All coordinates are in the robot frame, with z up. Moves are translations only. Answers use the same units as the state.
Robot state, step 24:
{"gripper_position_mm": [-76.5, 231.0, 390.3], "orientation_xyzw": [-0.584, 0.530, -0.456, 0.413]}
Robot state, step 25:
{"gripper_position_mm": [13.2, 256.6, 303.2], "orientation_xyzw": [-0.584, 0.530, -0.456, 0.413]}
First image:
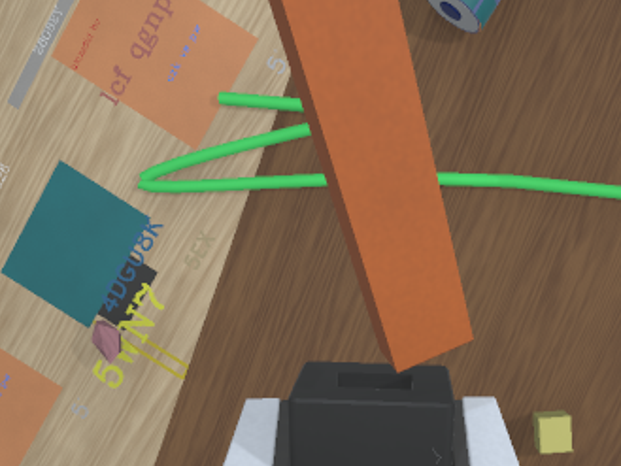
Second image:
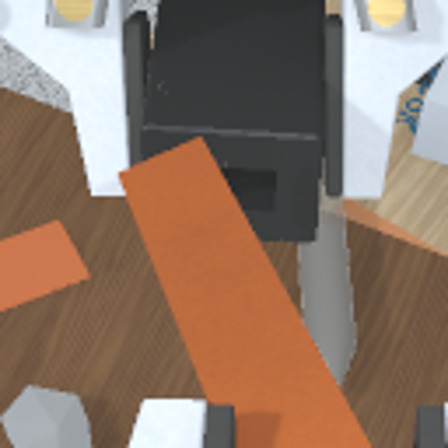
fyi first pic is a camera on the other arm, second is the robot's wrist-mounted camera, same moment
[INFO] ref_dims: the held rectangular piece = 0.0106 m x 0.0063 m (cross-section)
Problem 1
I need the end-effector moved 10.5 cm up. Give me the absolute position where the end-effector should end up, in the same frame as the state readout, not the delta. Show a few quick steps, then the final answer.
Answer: Now at [13.2, 256.6, 303.2]
Move by [0.0, 0.0, 105.0]
x: 13.2 + 0.0 = 13.2
y: 256.6 + 0.0 = 256.6
z: 303.2 + 105.0 = 408.2
=> [13.2, 256.6, 408.2]
